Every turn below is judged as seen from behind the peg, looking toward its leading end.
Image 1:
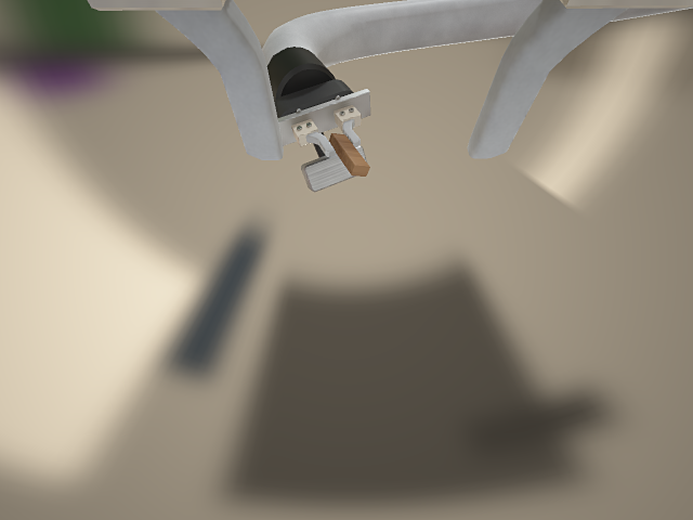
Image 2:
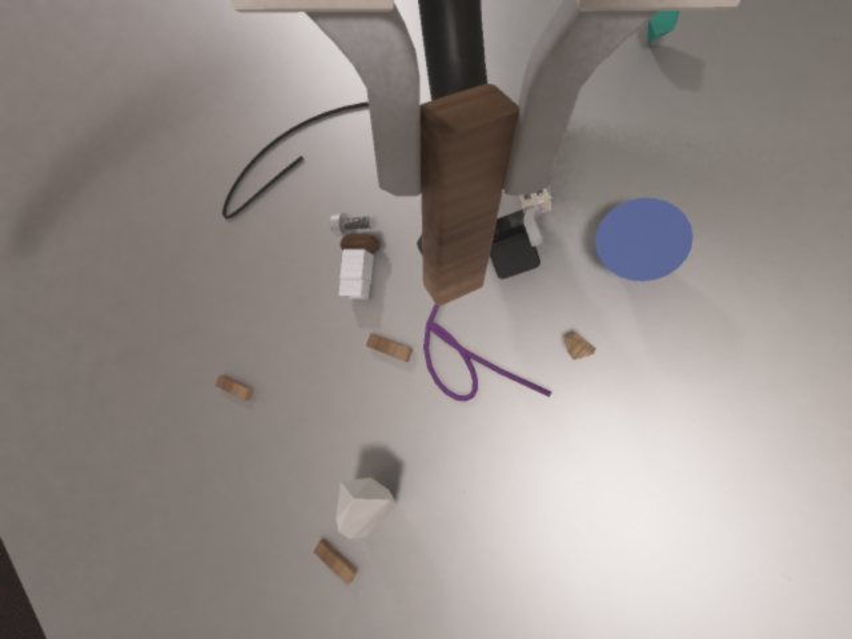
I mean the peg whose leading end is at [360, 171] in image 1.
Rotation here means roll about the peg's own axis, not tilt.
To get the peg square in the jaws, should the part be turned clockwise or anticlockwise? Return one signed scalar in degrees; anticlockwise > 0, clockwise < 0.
-27.1
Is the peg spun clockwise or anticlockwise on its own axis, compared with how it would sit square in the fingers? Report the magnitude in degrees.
anticlockwise, 27.1 deg
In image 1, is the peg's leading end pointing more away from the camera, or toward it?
toward
